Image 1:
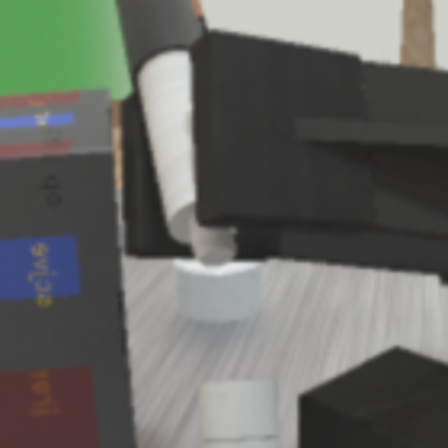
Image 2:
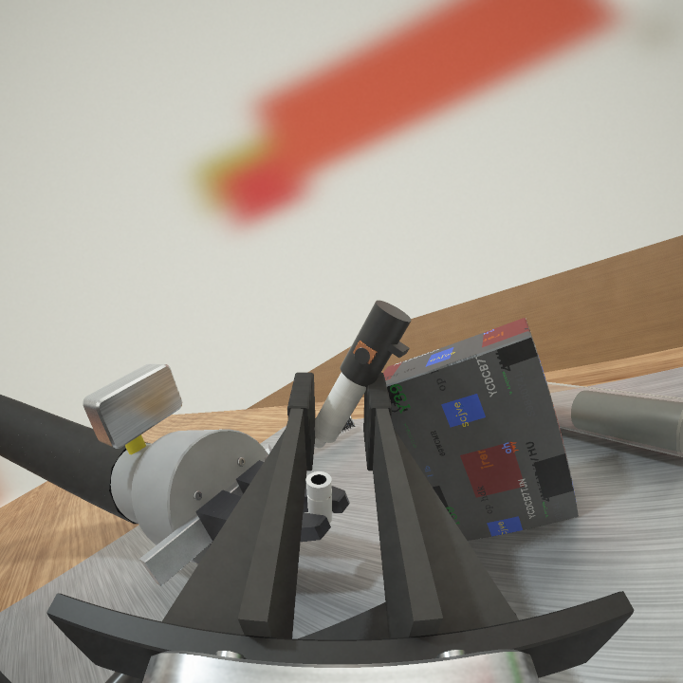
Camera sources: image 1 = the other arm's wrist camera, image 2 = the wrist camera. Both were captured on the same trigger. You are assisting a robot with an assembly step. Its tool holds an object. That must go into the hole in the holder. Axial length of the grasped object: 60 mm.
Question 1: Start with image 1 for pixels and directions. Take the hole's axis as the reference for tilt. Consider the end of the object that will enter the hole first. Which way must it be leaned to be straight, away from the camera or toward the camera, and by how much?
Away from the camera, 24°
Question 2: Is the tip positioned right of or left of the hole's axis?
left
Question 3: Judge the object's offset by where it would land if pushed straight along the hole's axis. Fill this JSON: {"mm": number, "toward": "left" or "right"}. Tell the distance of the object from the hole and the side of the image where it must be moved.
{"mm": 2.0, "toward": "right"}
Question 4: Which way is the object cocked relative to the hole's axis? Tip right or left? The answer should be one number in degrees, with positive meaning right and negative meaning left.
9
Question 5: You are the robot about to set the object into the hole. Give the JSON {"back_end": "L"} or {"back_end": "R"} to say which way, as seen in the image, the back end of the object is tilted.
{"back_end": "L"}
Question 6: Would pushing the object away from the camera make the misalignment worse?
No
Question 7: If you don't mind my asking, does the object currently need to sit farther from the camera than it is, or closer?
farther
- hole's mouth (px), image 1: (237, 381)
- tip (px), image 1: (216, 258)
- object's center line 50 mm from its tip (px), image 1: (157, 10)
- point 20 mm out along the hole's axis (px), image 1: (230, 231)
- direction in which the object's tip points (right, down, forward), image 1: [0.20, 0.79, -0.58]
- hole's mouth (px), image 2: (318, 479)
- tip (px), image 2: (317, 444)
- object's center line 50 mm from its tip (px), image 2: (378, 337)
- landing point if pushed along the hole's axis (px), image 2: (318, 475)
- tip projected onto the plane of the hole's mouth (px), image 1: (222, 382)
